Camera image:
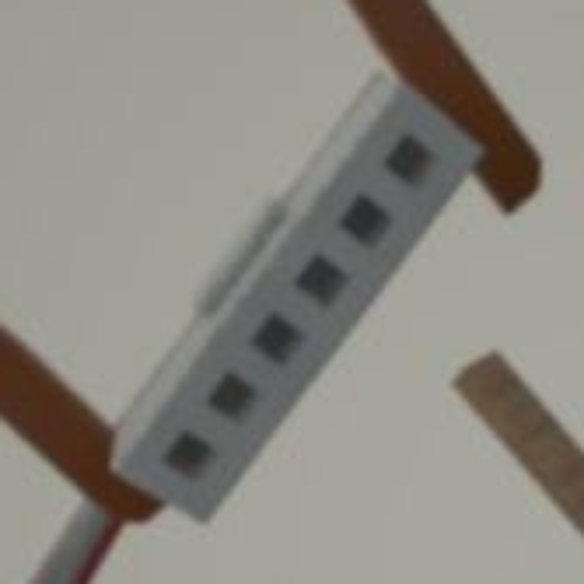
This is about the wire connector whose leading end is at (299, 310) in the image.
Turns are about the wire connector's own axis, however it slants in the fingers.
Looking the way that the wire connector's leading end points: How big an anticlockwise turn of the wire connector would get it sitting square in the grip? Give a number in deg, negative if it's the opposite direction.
12.5
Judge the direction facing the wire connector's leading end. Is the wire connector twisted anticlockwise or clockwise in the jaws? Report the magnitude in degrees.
12.5 degrees anticlockwise
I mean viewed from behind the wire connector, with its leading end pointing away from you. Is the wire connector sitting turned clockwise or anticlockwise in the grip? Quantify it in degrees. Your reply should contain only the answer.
12.5 degrees clockwise
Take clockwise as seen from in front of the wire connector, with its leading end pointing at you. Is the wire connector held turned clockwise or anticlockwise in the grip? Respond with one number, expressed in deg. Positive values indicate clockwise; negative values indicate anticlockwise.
-12.5
